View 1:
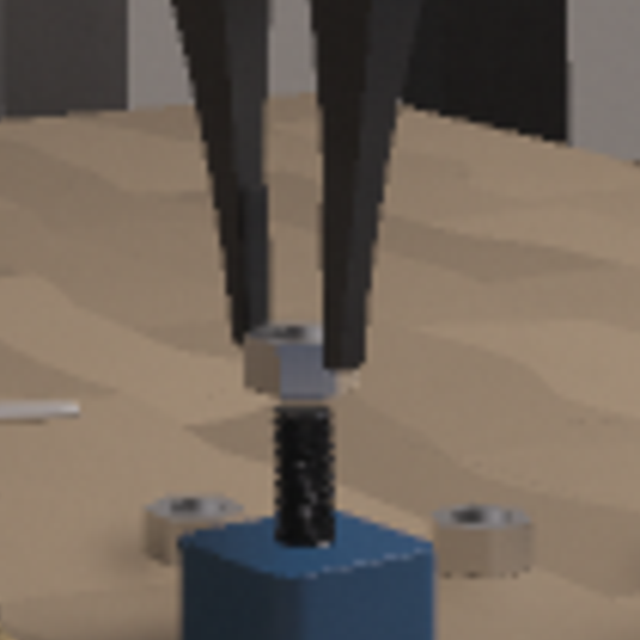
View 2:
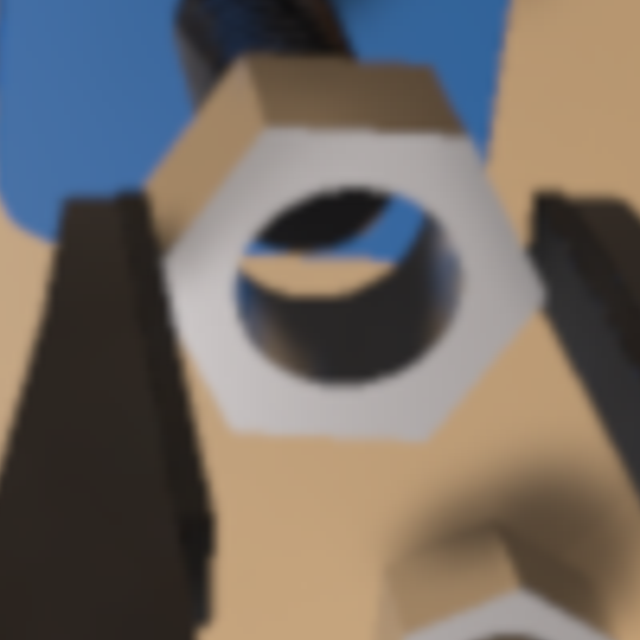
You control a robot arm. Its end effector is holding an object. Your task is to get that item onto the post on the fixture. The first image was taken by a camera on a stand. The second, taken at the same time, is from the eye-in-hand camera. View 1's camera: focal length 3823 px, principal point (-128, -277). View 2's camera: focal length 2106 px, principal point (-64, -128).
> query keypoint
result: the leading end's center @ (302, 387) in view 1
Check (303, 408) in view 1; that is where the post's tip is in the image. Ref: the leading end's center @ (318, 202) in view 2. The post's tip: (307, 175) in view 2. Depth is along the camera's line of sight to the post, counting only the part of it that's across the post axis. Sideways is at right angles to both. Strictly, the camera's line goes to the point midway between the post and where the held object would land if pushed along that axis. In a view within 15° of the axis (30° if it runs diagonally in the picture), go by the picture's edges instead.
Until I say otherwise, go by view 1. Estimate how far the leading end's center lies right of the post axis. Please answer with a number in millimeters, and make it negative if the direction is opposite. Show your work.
Leading end at (302, 387), post at (303, 408)
Gap along the axis ≈ 3.3 mm
Pushed straight on, it lands at (302, 408)
Its miss has a component of 1.0 px left
Scale that way ≈ 6.33 px/mm
Offset = 1.0 / 6.33 = 0.2 mm
Final answer: -0.2

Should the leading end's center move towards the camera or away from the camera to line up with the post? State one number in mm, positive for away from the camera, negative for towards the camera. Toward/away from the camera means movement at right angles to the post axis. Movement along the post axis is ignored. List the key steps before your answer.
View 1: leading end at (302, 387), post at (303, 408)
View 2: leading end at (318, 202), post at (307, 175)
Let g be the gap along the axis, d the offset away from view 1's camera, and s the offset to the right in view 1
s ≈ -0.2 mm
In view 1 it looks 3.2 mm out along the axis: 0.97 g + 0.23 d = 3.2
In view 2 it looks 1.4 mm out along the axis: 0.48 g + 0.77 d + 0.43 s = 1.4
Solving: g = 3.3 mm, d = -0.1 mm
Final answer: 0.1
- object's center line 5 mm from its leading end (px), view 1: (301, 356)
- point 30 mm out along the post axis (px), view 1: (300, 219)
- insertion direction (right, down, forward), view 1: [0.02, 1.00, 0.05]
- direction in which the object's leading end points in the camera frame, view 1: [0.02, 1.00, 0.06]
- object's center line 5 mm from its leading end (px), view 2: (335, 251)
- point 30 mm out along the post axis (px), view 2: (434, 533)
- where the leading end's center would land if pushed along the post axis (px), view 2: (308, 172)
